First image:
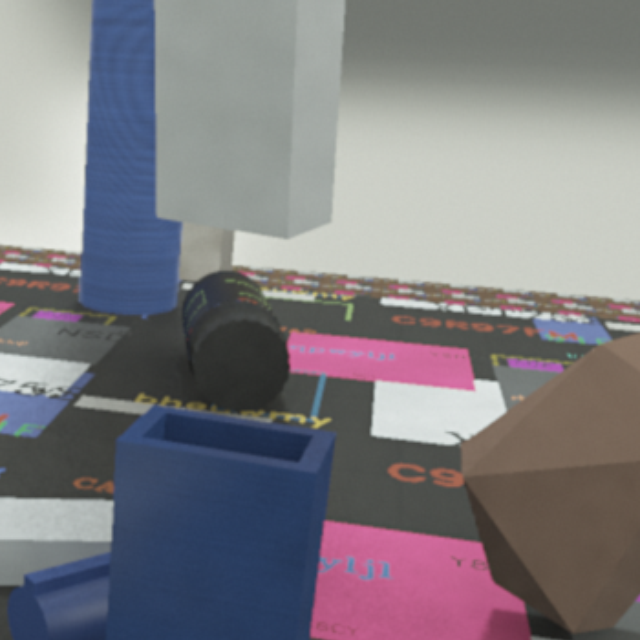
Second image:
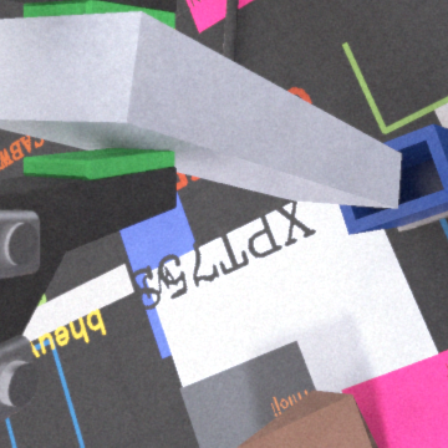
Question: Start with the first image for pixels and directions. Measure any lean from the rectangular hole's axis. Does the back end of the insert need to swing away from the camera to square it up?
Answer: Yes
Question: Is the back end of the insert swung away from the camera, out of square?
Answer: No
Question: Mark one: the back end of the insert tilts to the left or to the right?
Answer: left
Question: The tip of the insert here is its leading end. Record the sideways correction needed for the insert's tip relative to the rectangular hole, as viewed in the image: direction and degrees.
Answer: Left, 4°
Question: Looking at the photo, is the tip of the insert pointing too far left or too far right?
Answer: It's pointing too far right.
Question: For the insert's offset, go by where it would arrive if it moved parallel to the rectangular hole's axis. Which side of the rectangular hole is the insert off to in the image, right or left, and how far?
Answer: Left, 1 mm
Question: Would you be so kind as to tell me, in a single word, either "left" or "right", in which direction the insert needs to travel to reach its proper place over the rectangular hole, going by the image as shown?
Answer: right
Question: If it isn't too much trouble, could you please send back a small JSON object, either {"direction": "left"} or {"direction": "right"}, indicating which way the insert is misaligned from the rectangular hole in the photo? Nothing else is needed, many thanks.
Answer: {"direction": "left"}
